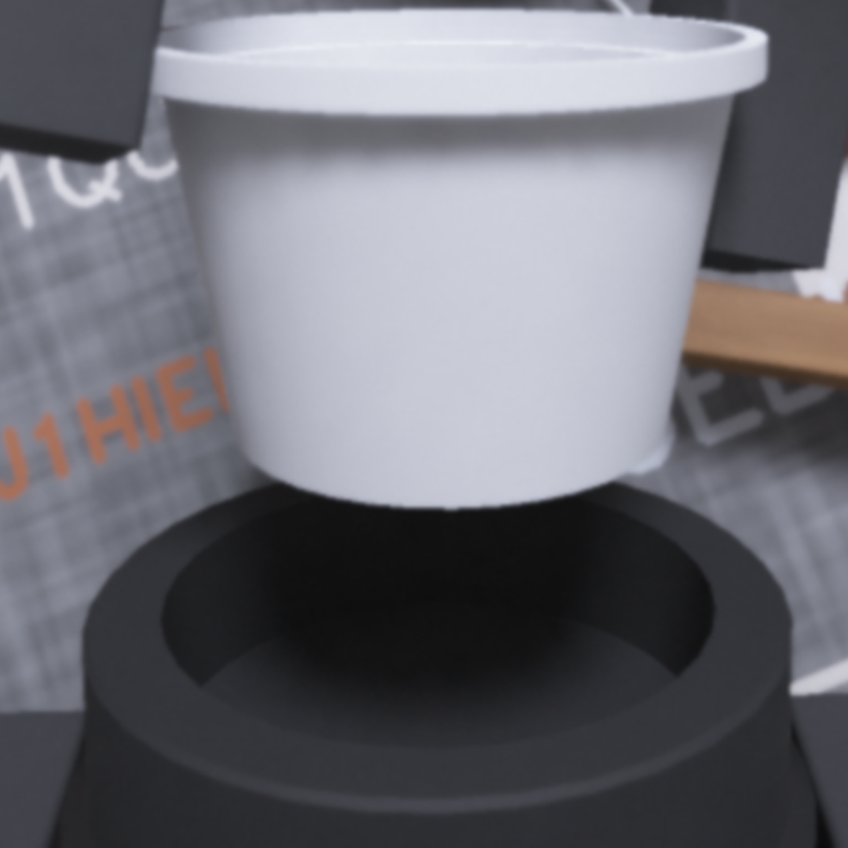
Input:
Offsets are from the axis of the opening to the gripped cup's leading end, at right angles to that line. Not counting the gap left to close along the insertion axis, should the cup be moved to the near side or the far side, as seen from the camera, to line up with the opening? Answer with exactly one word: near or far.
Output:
far
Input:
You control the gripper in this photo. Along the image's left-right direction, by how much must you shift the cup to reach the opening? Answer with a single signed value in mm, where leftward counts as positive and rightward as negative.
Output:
+0.7 mm
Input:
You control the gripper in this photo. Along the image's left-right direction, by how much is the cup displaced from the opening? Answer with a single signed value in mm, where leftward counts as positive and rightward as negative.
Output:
-0.7 mm
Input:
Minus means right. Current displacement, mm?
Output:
-0.7 mm
